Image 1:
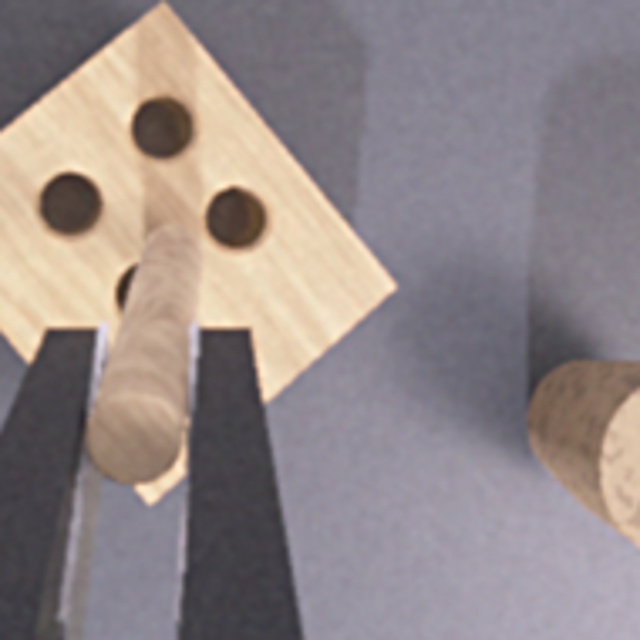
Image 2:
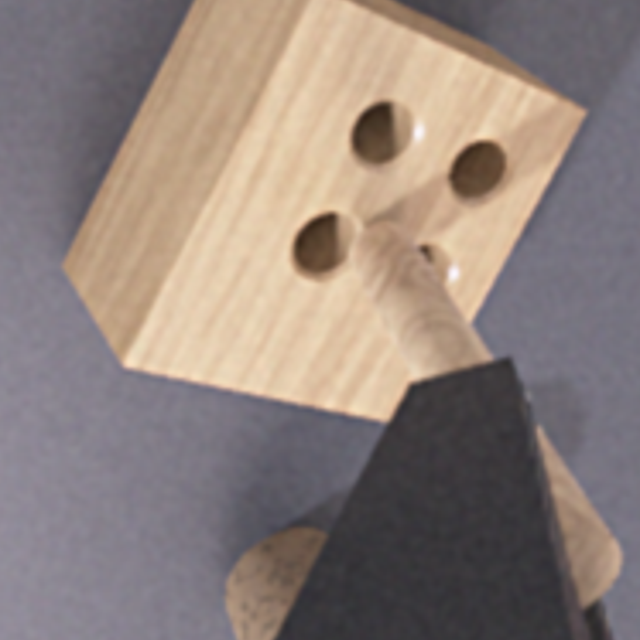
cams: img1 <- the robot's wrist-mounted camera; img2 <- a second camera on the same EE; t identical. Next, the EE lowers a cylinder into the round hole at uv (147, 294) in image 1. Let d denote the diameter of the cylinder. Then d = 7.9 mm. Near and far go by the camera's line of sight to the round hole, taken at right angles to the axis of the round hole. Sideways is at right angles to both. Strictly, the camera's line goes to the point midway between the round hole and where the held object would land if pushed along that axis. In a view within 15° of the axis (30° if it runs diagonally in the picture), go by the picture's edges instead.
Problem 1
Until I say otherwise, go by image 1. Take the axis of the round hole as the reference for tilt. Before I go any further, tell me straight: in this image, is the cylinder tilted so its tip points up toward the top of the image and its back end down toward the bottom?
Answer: Yes
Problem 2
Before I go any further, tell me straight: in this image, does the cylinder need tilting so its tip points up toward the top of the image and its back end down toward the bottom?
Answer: No
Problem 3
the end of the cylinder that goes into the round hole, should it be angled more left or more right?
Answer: left
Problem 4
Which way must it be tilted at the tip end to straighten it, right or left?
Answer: left
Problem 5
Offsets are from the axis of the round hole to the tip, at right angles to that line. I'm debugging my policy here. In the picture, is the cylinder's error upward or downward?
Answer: Upward
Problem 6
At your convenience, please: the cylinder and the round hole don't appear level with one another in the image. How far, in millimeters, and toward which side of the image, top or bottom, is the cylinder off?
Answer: Toward the top, 5 mm
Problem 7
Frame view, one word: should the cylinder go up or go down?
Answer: down
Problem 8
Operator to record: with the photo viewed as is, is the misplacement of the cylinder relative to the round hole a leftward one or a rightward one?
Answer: Rightward
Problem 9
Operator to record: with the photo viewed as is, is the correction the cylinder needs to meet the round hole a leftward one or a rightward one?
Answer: Leftward
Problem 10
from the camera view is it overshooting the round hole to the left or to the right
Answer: to the right
